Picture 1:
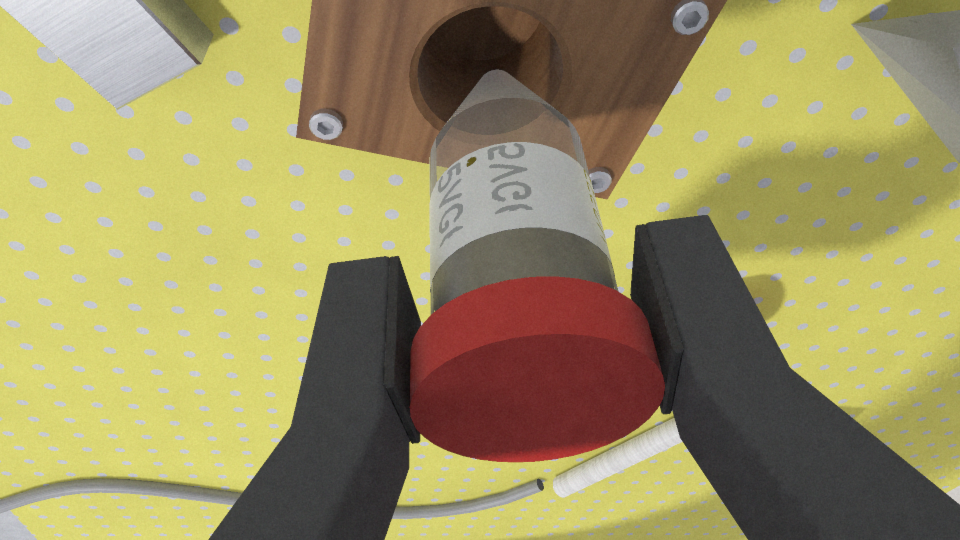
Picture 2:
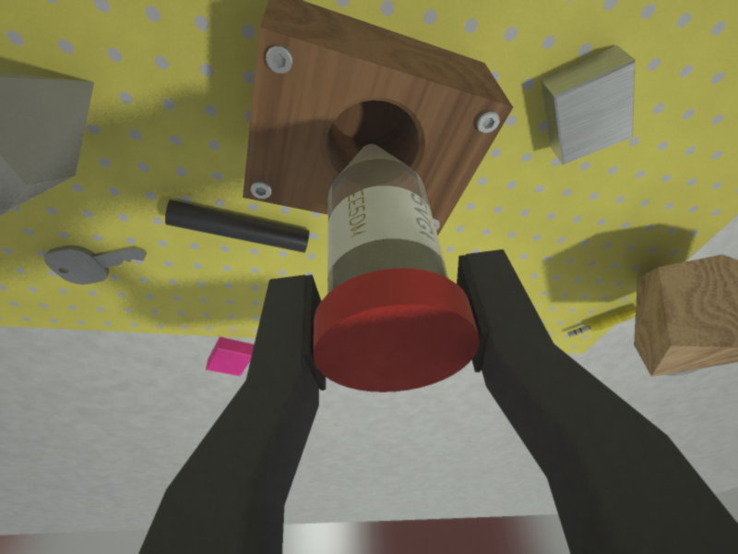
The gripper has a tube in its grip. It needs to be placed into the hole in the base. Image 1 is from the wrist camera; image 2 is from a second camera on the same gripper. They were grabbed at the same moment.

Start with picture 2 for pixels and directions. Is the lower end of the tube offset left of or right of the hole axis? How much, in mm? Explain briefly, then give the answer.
Leading end at x=370, y=153, hole at x=373, y=149
Gap along the axis ≈ 1.9 mm
Pushed straight in, it lands at x=370, y=150
Its miss has a component of 3.0 px left
Scale that way ≈ 3.28 px/mm
Offset = 3.0 / 3.28 = 0.9 mm
Final answer: left, 0.9 mm
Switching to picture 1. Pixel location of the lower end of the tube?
x=496, y=84
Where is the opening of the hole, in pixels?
x=491, y=80
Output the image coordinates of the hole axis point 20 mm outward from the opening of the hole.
x=498, y=145
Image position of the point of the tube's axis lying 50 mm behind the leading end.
x=521, y=284
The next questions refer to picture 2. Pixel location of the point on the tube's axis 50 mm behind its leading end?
x=386, y=277
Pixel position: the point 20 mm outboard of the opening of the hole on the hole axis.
x=378, y=189
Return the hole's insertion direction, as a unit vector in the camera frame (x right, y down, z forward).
[-0.07, -0.75, 0.65]
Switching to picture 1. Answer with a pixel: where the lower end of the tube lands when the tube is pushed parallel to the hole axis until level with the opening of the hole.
x=495, y=78
